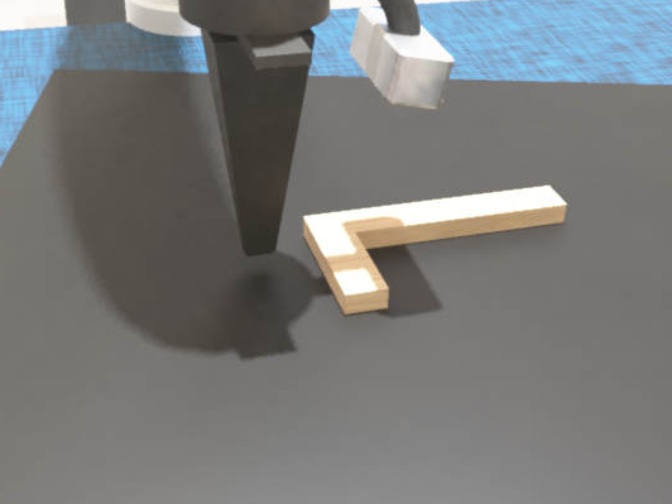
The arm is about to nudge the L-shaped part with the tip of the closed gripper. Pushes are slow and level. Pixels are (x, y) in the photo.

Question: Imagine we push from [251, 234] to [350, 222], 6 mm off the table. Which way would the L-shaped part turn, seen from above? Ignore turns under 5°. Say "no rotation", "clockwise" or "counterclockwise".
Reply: clockwise
